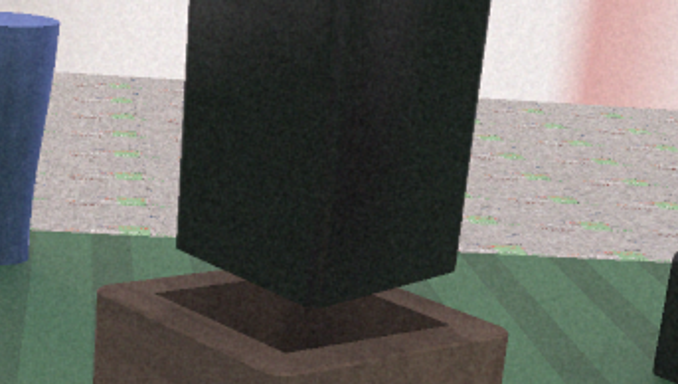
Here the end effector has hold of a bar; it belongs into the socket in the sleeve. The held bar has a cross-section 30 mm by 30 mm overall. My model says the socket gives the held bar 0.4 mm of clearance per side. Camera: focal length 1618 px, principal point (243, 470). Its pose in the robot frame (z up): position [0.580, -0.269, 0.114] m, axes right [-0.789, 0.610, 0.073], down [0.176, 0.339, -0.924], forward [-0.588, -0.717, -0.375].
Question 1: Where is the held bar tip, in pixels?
(315, 257)

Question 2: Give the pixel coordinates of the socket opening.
(300, 308)

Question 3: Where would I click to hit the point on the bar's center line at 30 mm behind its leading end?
(334, 48)

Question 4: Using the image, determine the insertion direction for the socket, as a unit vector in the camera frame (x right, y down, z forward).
[-0.07, 0.92, 0.37]

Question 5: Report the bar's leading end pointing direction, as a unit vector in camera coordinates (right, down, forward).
[-0.07, 0.89, 0.45]

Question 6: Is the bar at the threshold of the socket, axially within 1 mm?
no

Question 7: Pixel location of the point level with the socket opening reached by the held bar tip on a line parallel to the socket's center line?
(310, 306)

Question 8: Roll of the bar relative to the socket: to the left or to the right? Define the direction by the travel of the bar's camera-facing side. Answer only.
right

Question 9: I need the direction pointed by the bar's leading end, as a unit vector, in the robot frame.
[-0.06, -0.06, -1.00]

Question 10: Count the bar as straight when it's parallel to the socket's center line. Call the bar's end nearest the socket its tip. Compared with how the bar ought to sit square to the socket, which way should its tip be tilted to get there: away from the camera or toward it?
Toward it

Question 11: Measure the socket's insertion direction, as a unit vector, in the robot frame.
[0.00, 0.00, -1.00]

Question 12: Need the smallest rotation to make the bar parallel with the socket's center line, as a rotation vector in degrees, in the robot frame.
[4, -3, 0]

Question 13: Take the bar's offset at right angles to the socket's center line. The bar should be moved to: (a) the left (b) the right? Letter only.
a

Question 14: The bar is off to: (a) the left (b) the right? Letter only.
b

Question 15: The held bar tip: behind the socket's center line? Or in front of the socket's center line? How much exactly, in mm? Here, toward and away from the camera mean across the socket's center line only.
behind, 2 mm

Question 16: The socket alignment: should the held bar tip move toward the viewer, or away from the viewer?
toward

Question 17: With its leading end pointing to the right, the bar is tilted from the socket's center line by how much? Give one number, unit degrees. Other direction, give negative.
0
